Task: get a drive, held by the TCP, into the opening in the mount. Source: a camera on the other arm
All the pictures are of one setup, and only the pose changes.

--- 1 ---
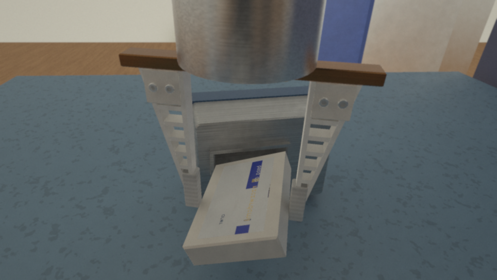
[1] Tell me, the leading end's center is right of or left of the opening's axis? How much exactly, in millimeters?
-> Left, 0.2 mm

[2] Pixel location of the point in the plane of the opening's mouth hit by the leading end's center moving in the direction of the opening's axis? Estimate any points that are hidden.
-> [249, 158]

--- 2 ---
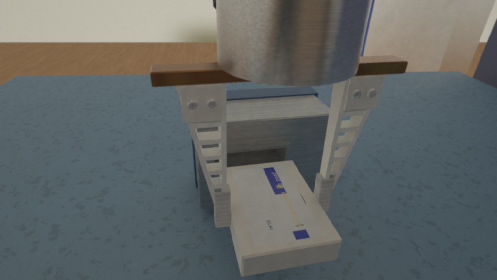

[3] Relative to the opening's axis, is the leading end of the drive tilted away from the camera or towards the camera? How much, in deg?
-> 0 degrees

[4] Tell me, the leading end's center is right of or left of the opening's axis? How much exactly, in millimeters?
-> 0.0 mm

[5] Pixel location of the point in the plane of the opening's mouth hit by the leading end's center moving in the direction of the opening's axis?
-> [251, 161]

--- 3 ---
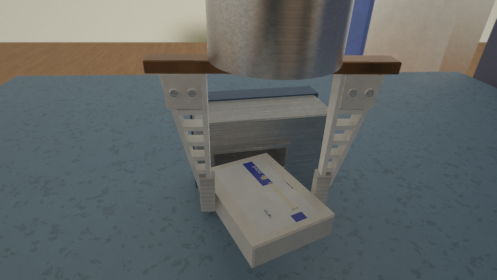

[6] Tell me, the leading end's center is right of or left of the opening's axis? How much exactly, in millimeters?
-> Left, 13.4 mm

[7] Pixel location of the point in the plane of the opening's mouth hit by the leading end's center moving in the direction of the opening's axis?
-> [232, 163]

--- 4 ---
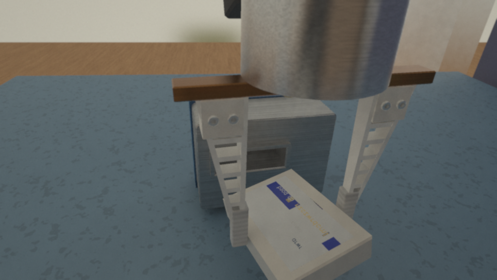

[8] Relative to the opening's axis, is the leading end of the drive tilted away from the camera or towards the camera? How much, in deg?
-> Away, 1 degree

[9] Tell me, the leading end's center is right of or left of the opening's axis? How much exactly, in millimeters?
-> Left, 2.8 mm

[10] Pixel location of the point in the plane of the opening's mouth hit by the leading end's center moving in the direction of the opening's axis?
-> [250, 168]

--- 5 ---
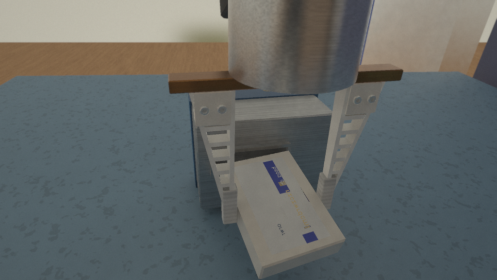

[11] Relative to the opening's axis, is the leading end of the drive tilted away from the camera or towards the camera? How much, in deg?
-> Towards, 16 degrees

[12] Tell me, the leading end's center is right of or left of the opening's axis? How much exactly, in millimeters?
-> Right, 1.1 mm

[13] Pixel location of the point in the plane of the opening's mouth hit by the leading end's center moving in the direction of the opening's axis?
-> [251, 158]

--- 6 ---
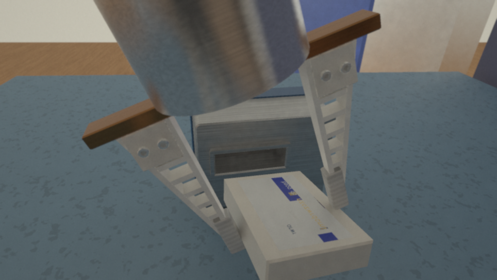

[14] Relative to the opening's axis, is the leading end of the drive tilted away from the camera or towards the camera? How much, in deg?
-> Away, 7 degrees

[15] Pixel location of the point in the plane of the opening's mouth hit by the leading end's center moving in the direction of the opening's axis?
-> [251, 158]
